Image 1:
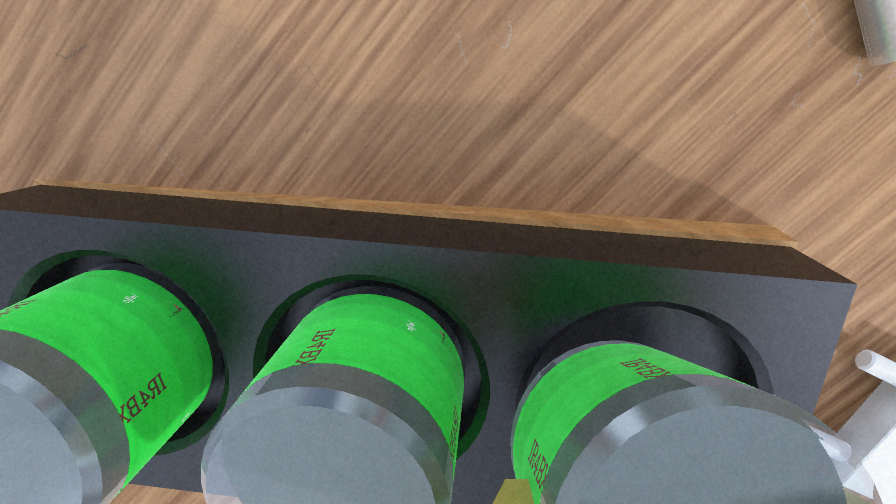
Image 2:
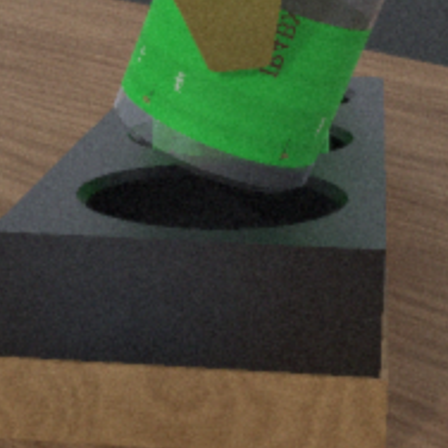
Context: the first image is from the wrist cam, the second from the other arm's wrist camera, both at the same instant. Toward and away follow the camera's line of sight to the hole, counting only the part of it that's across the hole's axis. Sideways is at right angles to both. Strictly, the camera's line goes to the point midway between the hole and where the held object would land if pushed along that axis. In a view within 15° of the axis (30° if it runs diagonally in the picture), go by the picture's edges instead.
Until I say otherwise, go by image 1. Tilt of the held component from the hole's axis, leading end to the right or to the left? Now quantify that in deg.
Left, 12°
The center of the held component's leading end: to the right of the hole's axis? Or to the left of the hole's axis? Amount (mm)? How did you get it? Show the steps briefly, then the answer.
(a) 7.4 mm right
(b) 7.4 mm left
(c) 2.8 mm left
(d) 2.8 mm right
Leading end at [612, 442], hole at [640, 415]
Gap along the axis ≈ 7.7 mm
Pushed straight in, it lands at [604, 418]
Its miss has a component of 34.8 px to the left
Scale that way ≈ 4.69 px/mm
Offset = 34.8 / 4.69 = 7.4 mm
=> b
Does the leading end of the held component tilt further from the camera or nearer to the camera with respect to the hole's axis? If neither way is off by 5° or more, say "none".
Further
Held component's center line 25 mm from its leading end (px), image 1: [661, 495]
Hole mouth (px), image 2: [211, 193]
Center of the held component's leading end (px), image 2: [207, 147]
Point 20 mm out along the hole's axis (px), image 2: [213, 94]
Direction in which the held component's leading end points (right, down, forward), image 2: [-0.36, 0.89, 0.28]
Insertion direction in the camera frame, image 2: [-0.01, 0.98, 0.21]
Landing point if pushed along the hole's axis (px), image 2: [207, 184]
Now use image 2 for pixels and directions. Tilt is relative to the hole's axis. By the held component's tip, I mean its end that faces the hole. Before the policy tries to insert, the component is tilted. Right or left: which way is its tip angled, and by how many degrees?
Left, 20 degrees
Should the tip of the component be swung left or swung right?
It should be swung right.
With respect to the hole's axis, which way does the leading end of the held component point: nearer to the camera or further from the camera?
Further
